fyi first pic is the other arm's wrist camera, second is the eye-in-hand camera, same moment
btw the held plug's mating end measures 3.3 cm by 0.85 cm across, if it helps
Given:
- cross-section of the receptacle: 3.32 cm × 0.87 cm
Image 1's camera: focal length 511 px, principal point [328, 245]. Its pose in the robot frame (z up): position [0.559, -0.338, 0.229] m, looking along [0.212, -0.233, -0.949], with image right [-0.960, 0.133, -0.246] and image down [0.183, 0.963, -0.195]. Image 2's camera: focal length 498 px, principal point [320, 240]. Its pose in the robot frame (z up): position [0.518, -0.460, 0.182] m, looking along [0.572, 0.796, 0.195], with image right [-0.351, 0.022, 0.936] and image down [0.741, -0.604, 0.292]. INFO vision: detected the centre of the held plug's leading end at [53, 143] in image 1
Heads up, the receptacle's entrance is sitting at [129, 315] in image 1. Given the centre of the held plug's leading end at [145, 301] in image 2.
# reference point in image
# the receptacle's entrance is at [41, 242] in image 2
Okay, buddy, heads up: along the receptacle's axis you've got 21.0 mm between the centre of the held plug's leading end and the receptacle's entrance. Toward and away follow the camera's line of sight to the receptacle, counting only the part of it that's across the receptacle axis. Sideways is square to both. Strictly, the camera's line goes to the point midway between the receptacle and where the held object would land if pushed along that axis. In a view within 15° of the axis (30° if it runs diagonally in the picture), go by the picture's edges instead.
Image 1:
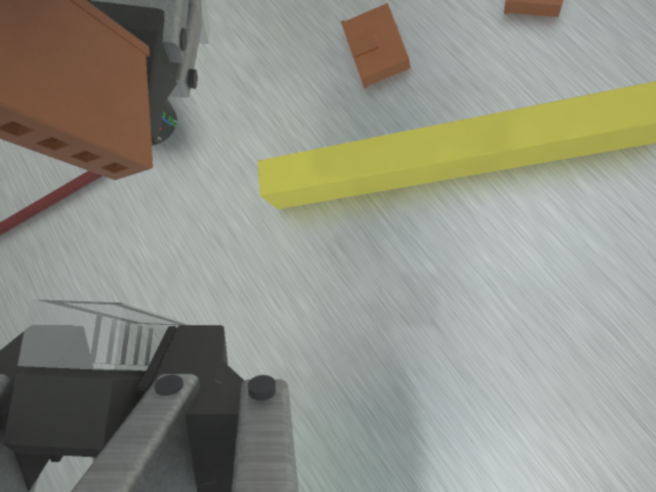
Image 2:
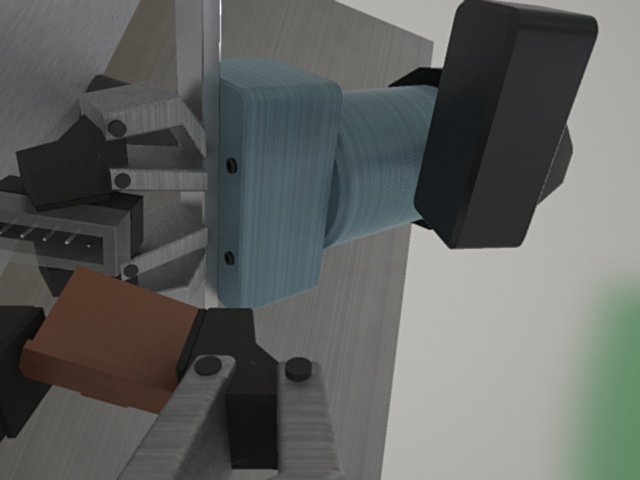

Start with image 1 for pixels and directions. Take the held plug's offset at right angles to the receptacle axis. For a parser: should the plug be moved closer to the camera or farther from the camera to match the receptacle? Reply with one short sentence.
It should be moved farther from the camera.
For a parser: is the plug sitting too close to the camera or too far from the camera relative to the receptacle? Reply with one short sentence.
It is too close to the camera.
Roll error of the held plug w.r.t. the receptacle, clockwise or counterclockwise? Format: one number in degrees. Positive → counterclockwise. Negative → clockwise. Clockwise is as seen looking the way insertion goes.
-18.9
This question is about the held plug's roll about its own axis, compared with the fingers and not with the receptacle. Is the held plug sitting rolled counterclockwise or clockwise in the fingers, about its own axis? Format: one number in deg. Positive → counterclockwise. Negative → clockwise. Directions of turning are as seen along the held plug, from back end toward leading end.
-27.4
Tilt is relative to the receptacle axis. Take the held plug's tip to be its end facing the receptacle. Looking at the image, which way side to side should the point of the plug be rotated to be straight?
Left
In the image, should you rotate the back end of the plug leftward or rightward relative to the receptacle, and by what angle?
Rightward, 10.1°
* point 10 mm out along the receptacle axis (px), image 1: [135, 266]
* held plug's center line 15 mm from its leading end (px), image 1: [51, 53]
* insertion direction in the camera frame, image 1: [-0.04, 0.97, -0.25]
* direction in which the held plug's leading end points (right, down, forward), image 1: [0.14, 0.97, -0.22]
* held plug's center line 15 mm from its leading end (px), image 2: [125, 350]
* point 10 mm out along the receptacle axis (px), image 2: [21, 260]
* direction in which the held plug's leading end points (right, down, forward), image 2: [0.01, -0.61, 0.79]
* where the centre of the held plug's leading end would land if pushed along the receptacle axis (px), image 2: [170, 258]
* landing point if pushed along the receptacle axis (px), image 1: [26, 285]
